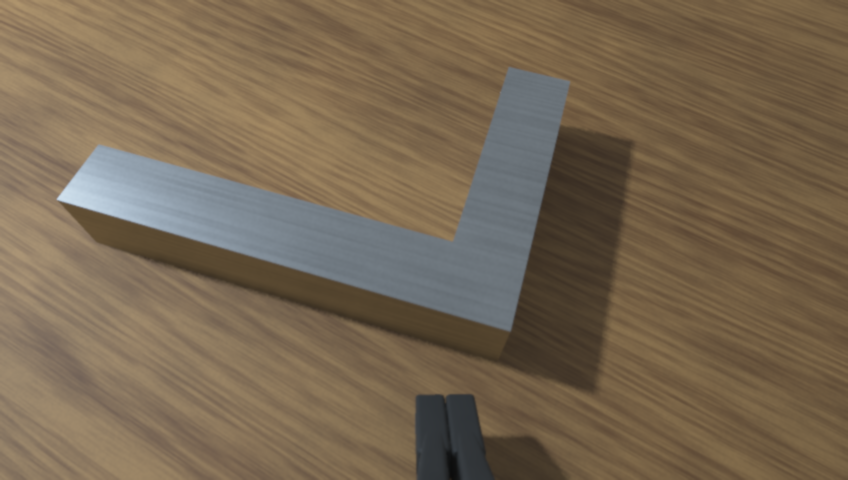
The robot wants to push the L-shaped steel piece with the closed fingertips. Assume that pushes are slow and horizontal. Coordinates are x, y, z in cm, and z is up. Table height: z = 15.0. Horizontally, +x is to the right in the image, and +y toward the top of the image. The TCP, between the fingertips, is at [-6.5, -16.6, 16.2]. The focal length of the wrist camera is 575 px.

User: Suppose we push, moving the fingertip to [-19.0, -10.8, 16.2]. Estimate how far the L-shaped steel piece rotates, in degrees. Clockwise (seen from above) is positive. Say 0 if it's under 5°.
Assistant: 0

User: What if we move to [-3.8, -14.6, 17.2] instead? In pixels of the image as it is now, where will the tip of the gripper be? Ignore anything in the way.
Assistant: [552, 321]

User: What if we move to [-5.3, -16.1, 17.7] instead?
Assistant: [499, 374]
